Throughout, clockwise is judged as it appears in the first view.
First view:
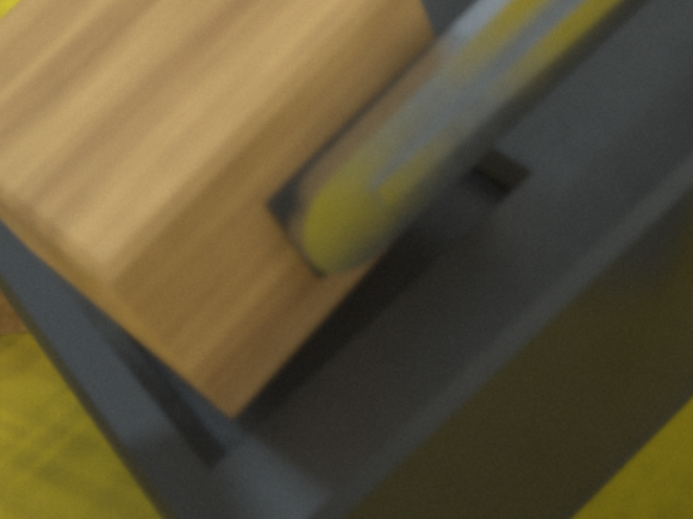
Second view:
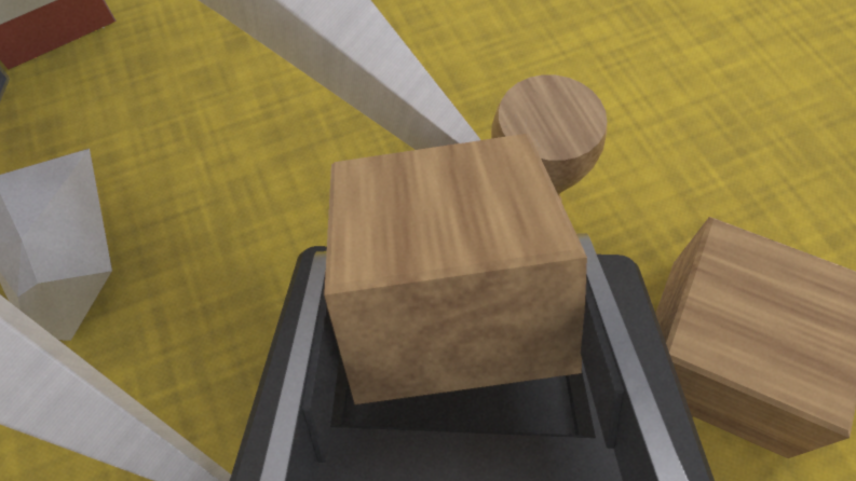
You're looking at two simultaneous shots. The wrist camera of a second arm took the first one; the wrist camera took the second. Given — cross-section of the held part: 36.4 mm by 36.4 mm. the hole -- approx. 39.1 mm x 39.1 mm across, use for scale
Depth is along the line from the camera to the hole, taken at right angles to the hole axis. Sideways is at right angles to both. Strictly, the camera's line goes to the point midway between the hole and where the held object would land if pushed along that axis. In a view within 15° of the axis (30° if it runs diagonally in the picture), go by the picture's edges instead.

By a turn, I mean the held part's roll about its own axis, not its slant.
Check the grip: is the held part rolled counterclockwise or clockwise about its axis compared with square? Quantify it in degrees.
4° counterclockwise
